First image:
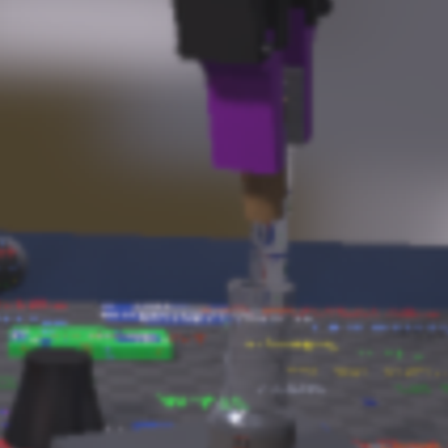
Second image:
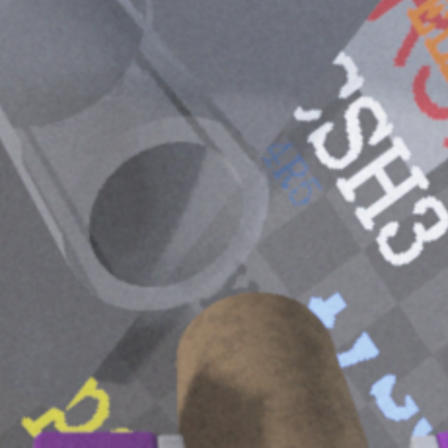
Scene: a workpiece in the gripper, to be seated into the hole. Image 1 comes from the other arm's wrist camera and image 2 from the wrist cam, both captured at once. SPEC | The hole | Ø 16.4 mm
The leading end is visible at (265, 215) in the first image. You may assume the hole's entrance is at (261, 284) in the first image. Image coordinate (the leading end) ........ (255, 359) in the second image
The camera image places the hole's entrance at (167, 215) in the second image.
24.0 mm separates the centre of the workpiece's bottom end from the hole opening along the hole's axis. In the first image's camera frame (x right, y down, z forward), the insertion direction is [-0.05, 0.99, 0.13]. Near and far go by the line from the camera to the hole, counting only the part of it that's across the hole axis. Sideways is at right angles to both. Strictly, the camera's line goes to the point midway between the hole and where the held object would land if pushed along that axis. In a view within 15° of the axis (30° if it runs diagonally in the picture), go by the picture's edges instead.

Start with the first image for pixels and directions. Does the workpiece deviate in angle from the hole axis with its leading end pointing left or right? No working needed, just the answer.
right
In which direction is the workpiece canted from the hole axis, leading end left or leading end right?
right
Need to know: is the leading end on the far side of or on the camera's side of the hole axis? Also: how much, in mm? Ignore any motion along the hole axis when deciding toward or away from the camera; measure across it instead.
camera's side, 0.7 mm
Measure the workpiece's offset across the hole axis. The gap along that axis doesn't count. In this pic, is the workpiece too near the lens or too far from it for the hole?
Too near
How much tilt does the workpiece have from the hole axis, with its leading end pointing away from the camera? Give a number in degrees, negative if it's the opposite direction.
15.9
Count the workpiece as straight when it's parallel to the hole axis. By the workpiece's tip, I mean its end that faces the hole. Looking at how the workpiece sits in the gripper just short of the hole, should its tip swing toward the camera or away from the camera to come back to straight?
Its tip should swing 15.9° toward the camera.
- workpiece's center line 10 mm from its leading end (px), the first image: (264, 187)
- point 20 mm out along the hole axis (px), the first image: (265, 226)
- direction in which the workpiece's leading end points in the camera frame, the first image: [0.07, 0.92, 0.38]
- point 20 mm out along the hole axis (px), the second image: (245, 330)
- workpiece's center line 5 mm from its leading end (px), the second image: (262, 396)
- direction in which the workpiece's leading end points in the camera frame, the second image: [0.00, -0.33, 0.94]
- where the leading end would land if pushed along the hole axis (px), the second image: (160, 217)
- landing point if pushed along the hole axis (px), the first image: (261, 285)
